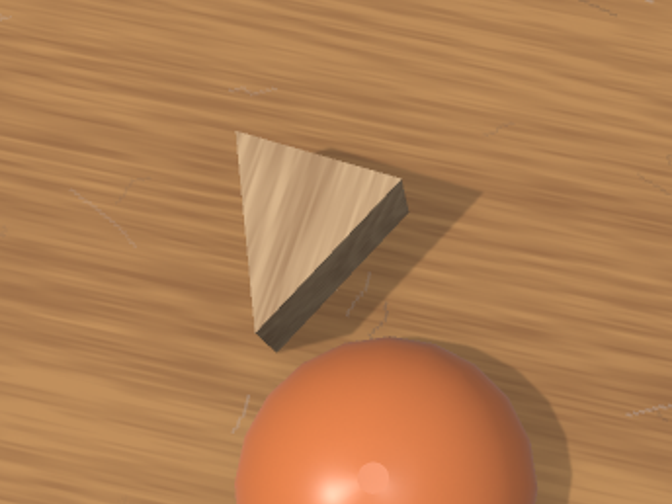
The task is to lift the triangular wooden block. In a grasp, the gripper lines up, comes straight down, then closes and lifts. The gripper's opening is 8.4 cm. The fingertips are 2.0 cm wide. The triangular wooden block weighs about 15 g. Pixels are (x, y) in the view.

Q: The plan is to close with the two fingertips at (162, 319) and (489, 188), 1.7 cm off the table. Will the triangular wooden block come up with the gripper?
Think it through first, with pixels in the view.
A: Way in: clear.
The fingers overlap it by 1.1 cm from their tips.
Width at the pads: 4.2 cm
Once gripped, the pads press on it about 5° from head-on.
Weight: about 15 g
Center of mass: (306, 228), 0.8 cm horizontally from the middle of where it's gripped
The pads can hold that.
Answer: Yes.
